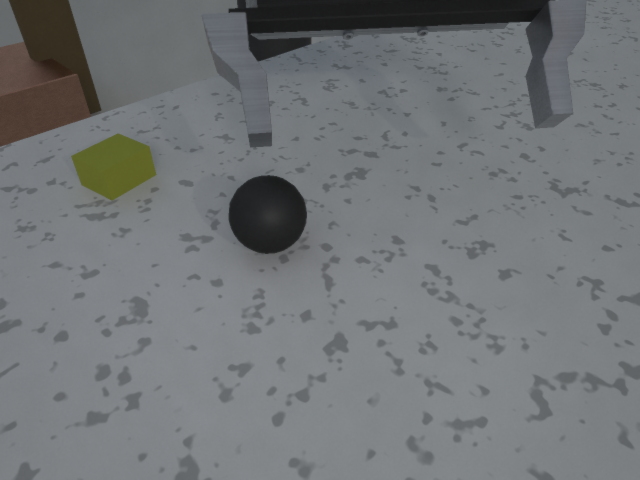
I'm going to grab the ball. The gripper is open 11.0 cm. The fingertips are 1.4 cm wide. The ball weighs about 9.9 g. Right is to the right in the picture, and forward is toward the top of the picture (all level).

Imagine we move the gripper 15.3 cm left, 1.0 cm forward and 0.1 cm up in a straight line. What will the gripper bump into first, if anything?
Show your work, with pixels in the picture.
Path of the gripper's tip: (411, 130) to (32, 115)
Height above the table: 4.5 cm to 4.6 cm
Nothing is in the way.
Answer: Nothing
